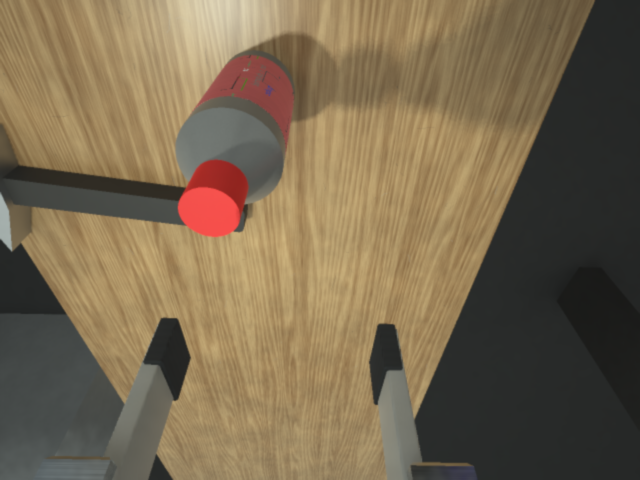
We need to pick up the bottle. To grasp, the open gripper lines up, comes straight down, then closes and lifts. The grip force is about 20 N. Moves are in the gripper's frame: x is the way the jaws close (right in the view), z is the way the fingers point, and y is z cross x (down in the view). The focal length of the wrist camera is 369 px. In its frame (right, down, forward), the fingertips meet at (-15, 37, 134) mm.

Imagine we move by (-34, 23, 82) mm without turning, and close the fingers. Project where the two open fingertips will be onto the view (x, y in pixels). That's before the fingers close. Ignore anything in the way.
(173, 239) and (292, 242)

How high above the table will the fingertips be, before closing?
146 mm

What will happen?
The fingers miss it, and close on air.

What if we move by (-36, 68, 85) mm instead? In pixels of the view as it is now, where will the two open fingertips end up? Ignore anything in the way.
(185, 288) and (290, 291)

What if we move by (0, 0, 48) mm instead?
(214, 250) and (361, 255)

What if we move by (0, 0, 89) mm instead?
(231, 200) and (355, 204)

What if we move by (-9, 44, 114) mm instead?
(232, 233) and (333, 237)
